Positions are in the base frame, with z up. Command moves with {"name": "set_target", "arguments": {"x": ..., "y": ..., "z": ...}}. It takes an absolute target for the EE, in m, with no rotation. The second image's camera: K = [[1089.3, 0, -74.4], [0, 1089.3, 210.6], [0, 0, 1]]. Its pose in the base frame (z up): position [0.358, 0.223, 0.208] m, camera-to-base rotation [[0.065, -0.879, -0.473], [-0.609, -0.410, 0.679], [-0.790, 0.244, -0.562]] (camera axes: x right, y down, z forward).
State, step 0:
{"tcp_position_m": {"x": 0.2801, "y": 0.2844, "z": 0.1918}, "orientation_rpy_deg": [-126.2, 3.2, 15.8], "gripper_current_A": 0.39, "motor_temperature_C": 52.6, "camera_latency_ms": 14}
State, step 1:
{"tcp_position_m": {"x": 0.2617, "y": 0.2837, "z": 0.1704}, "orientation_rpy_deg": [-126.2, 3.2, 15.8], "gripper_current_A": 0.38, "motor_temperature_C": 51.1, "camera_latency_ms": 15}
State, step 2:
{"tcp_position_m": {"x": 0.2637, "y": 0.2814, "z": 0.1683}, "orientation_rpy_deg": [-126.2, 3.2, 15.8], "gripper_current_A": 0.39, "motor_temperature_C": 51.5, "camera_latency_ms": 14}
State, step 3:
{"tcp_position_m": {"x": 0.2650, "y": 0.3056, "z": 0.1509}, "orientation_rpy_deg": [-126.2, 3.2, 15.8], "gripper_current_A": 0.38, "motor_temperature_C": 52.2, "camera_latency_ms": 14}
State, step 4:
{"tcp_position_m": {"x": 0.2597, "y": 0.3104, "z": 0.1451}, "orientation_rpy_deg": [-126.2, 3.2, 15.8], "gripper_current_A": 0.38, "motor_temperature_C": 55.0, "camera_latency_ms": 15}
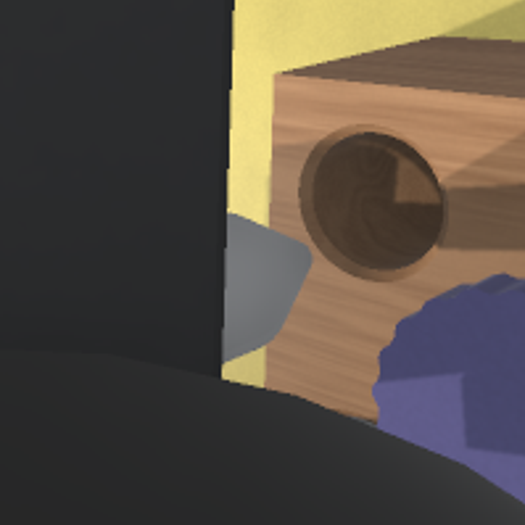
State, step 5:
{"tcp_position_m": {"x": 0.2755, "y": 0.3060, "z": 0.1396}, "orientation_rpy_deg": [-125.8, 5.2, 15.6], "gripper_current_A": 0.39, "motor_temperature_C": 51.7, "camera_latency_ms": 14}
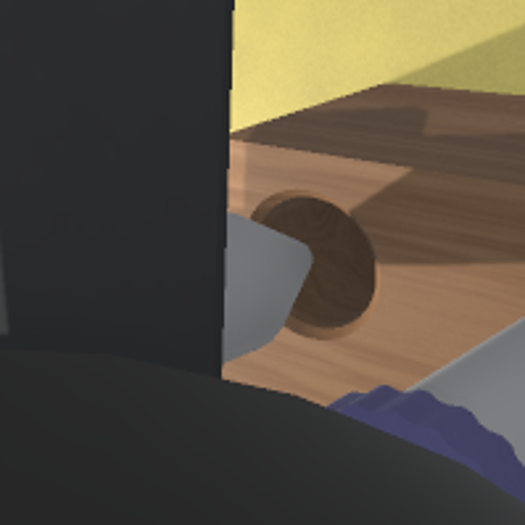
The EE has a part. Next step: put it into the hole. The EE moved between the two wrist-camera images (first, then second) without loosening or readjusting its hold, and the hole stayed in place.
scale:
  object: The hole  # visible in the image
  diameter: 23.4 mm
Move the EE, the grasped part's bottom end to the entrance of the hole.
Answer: {"name": "set_target", "arguments": {"x": 0.2738, "y": 0.3049, "z": 0.1376}}
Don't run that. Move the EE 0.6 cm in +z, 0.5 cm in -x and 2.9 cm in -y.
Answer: {"name": "set_target", "arguments": {"x": 0.2705, "y": 0.2770, "z": 0.1456}}
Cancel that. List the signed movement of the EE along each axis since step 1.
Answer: {"x": 0.0138, "y": 0.0223, "z": -0.0308}
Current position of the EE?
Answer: {"x": 0.2755, "y": 0.3060, "z": 0.1396}
